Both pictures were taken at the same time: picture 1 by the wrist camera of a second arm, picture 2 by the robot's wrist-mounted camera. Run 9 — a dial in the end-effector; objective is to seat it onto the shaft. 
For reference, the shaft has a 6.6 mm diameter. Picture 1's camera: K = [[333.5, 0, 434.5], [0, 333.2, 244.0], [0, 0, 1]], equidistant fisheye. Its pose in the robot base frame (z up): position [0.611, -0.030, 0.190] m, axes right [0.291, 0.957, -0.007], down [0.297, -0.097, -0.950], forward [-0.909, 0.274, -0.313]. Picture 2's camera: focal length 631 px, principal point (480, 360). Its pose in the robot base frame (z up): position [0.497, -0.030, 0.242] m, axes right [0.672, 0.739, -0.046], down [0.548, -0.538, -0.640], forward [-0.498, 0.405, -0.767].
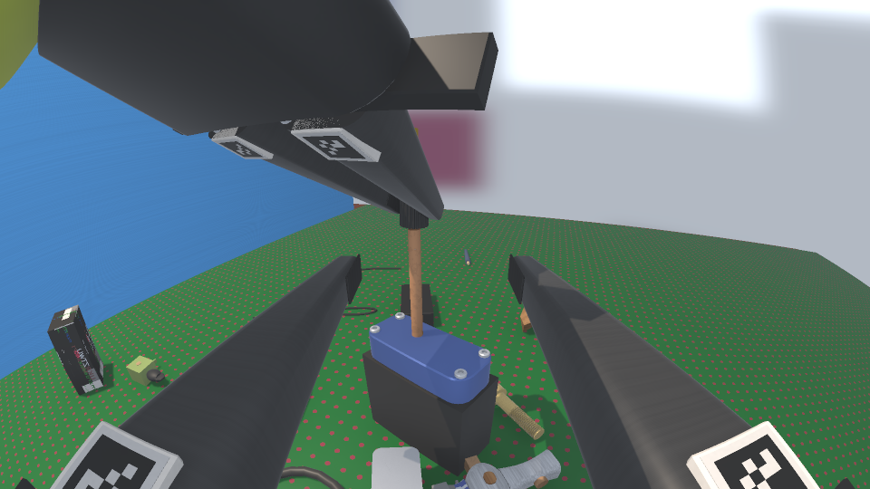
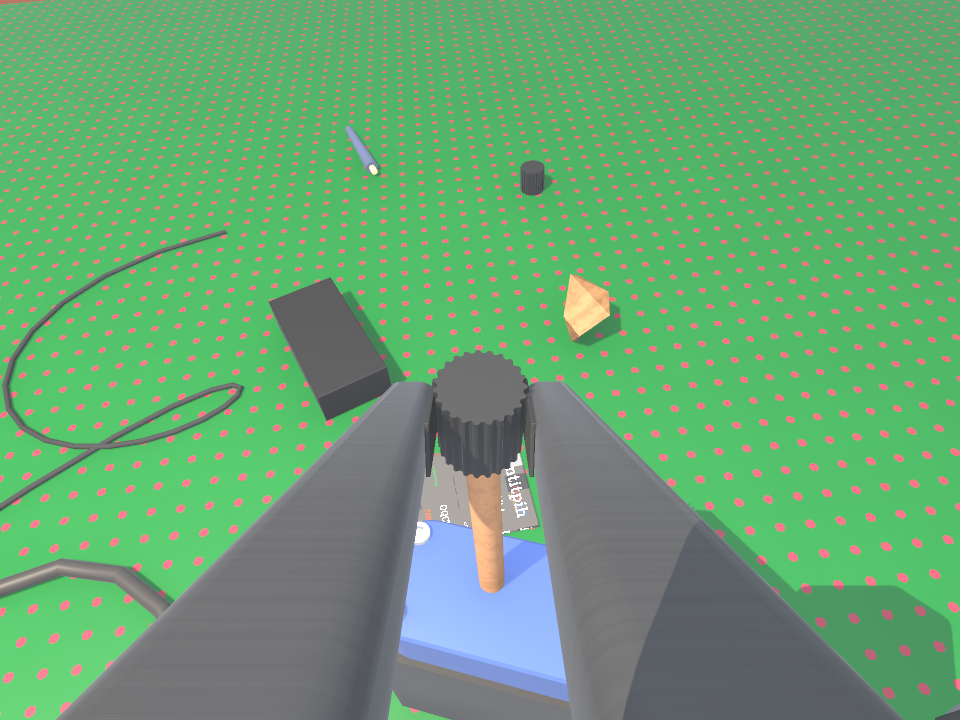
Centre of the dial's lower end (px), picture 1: (414, 225)
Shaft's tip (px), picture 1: (414, 228)
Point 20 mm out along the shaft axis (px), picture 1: (413, 190)
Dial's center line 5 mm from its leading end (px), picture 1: (414, 215)
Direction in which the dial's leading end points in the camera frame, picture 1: [-0.03, 0.94, 0.33]
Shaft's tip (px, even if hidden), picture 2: (480, 447)
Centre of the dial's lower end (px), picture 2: (480, 441)
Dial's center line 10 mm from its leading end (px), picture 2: (480, 408)
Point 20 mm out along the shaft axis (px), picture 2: (474, 378)
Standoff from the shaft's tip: 2.0 mm
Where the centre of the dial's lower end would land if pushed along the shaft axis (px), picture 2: (480, 447)
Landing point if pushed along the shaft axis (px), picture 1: (414, 228)
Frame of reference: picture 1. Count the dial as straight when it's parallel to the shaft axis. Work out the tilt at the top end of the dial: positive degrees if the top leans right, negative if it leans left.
+2°
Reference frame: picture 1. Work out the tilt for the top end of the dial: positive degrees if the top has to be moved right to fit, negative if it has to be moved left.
-2°
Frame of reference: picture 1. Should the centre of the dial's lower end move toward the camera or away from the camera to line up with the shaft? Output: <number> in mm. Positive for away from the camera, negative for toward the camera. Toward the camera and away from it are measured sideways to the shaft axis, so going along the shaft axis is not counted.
0.0
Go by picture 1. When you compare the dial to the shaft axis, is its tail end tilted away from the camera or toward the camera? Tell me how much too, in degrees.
1° toward
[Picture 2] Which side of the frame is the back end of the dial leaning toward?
Right
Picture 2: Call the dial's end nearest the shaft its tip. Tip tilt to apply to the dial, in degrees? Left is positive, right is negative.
-3°
